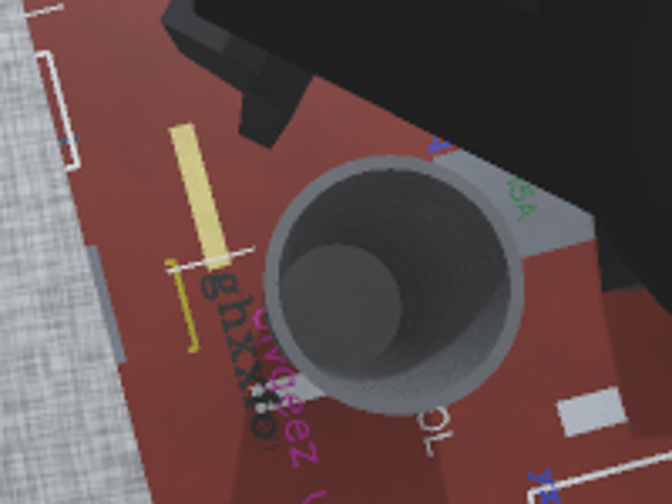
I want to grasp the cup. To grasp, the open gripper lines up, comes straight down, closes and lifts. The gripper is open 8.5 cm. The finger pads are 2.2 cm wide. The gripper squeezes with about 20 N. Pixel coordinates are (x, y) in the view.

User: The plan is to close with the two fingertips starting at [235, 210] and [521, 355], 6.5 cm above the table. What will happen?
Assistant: It's held firmly, and lifts cleanly.
